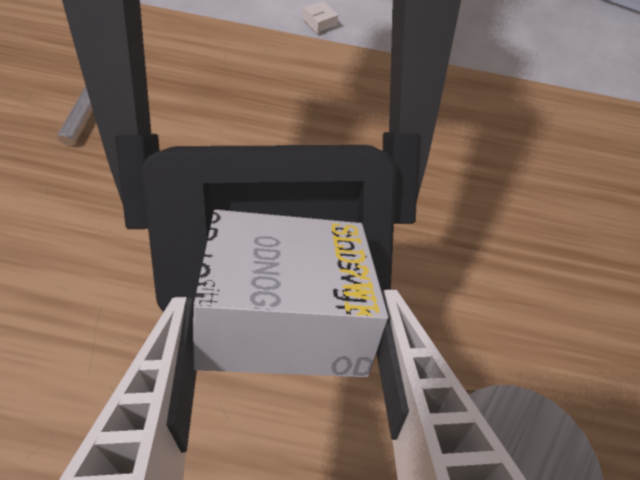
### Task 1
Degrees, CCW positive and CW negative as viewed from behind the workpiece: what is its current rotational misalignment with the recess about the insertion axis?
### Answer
-7.6°
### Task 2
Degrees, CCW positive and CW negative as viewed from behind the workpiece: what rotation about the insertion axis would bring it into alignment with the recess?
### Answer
7.6°
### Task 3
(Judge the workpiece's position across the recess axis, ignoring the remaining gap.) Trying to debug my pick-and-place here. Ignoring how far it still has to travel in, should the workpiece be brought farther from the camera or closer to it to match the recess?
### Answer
Closer
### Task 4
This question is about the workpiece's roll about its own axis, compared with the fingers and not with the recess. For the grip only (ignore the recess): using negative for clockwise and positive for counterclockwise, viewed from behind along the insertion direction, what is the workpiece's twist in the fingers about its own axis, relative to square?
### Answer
-7.7°
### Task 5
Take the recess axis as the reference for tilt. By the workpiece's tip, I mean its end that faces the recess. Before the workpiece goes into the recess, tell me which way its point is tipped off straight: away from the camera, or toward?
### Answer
Toward
